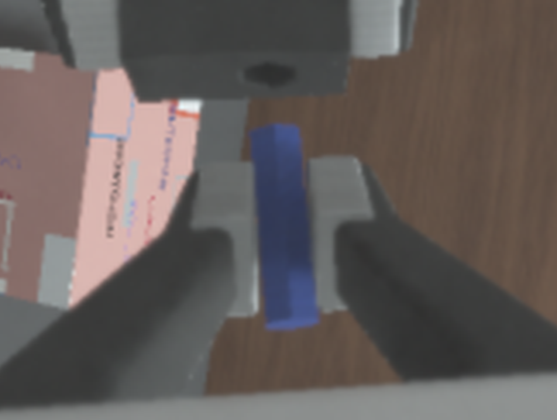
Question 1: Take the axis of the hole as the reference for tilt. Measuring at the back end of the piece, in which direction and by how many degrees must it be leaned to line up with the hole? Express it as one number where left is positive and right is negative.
+2°

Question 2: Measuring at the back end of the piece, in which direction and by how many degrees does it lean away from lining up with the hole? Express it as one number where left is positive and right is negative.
-2°
